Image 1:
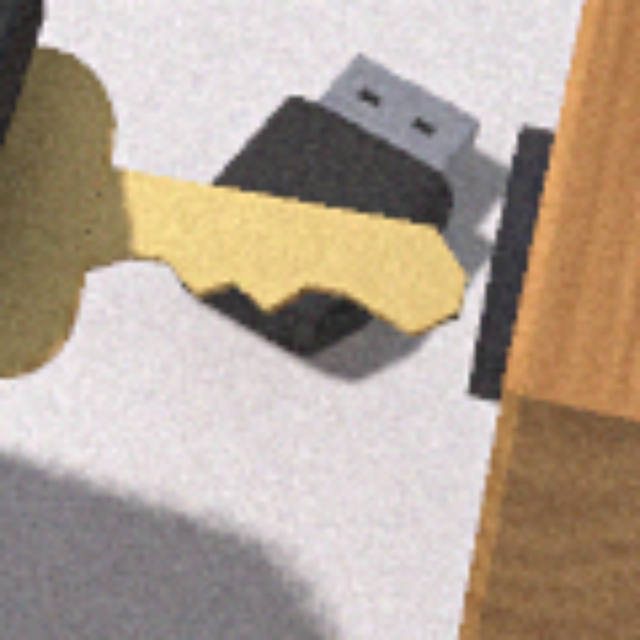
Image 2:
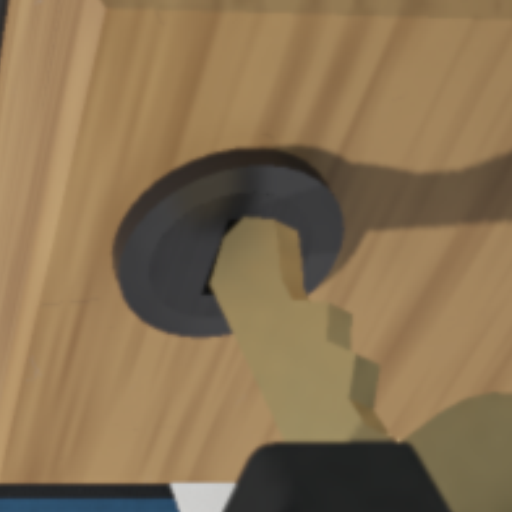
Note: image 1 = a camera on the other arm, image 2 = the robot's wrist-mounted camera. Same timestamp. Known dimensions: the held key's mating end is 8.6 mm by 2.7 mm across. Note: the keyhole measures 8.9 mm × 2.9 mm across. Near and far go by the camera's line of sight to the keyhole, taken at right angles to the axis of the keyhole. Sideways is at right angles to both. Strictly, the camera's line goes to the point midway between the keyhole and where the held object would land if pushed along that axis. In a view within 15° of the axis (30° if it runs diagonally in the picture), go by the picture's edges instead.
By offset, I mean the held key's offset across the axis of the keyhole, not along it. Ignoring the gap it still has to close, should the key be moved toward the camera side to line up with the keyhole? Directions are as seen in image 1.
No
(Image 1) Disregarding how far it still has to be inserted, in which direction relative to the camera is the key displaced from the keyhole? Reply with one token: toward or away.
toward
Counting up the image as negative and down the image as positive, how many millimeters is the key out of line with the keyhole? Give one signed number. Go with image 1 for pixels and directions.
+3.1 mm
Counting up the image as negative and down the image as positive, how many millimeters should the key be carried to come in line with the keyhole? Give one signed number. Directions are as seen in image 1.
-3.1 mm
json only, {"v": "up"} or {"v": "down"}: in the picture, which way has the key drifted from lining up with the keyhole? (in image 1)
{"v": "down"}
